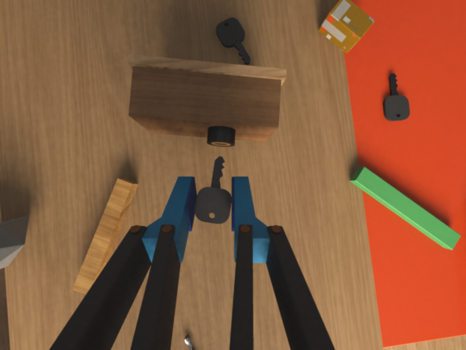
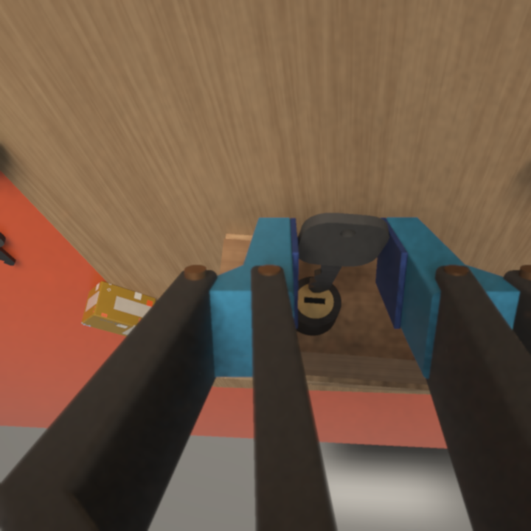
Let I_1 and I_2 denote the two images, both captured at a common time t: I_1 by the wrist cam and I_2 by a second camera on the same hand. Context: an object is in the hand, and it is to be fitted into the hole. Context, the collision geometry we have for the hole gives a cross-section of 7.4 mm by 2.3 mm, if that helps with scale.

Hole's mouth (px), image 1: (220, 144)
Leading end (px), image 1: (220, 156)
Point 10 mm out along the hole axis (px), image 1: (219, 158)
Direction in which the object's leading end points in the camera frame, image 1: [0.15, -0.99, 0.05]
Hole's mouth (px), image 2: (314, 300)
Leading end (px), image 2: (315, 290)
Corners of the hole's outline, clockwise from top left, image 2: (304, 296), (325, 298), (325, 304), (303, 302)
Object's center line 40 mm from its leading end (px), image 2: (347, 227)
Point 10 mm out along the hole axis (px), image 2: (318, 288)
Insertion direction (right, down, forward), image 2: [-0.04, 0.46, 0.89]
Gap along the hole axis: 8.5 mm
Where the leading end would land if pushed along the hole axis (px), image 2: (312, 300)
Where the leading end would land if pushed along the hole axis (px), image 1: (221, 144)
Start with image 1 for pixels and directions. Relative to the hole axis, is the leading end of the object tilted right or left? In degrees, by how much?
Right, 5 deg
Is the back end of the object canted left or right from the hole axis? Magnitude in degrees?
Left, 5 deg
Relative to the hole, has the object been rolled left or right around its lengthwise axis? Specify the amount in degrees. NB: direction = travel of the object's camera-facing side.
Left, 3 deg
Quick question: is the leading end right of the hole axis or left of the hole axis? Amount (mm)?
Right, 0.6 mm
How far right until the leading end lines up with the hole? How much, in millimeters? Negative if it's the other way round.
-0.6
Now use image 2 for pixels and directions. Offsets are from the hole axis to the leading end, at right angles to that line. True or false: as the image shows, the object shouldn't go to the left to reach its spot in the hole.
True
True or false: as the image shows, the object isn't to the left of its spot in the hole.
False
